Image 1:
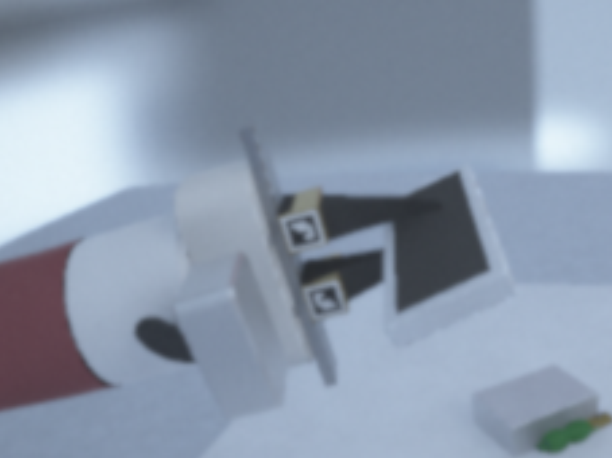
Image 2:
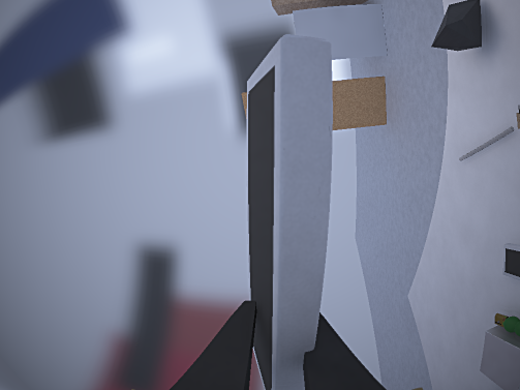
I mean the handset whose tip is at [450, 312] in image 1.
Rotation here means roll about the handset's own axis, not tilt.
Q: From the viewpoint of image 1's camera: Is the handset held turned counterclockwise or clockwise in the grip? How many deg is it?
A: Counterclockwise, 14.1°
